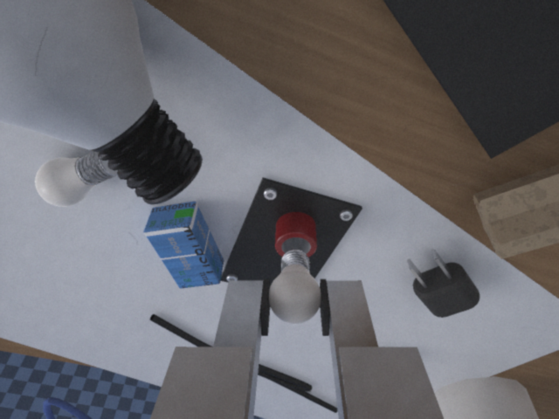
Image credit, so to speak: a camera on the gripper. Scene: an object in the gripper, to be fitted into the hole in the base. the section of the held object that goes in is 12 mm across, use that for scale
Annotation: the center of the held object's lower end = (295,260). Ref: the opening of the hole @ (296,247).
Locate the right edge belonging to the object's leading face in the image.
(308,260)
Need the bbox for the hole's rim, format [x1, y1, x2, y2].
[281, 237, 310, 256]
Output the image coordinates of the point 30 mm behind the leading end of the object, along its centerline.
(294,305)
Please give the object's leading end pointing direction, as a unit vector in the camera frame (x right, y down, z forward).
[0.04, -0.42, 0.91]
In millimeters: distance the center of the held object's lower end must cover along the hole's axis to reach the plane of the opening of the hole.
8 mm
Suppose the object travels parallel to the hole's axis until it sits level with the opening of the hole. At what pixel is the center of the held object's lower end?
(295,247)
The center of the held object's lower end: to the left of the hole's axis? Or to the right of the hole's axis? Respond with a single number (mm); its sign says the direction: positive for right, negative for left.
0
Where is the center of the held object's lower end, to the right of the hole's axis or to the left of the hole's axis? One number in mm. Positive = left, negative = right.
0
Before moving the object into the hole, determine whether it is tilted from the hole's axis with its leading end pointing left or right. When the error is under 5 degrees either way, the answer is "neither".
neither
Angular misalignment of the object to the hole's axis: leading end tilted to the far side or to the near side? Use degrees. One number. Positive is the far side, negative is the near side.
+18
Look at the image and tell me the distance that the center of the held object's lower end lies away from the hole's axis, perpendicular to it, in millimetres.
0 mm
